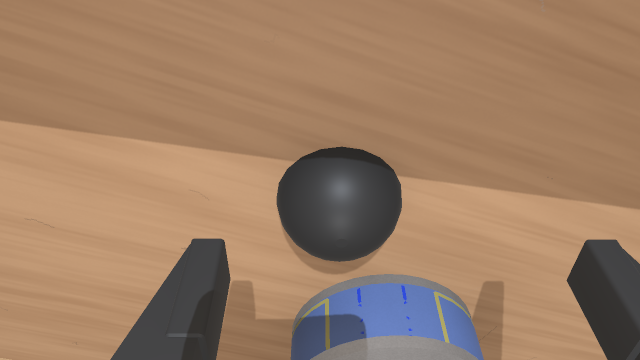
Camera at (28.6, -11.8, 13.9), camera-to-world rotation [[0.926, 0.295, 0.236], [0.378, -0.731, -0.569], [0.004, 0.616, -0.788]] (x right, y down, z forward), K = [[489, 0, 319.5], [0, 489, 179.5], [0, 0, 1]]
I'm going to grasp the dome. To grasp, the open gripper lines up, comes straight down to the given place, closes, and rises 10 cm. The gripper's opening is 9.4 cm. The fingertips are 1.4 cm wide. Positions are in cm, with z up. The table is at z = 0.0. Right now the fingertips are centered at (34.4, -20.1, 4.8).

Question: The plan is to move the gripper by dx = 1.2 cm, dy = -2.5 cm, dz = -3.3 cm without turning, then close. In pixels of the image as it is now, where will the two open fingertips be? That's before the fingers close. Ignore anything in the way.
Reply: (254, 245) and (516, 246)

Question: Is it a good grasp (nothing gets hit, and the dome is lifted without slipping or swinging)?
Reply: No

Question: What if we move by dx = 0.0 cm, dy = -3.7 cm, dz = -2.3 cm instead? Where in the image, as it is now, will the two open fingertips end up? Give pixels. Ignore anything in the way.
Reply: (209, 277) and (476, 277)
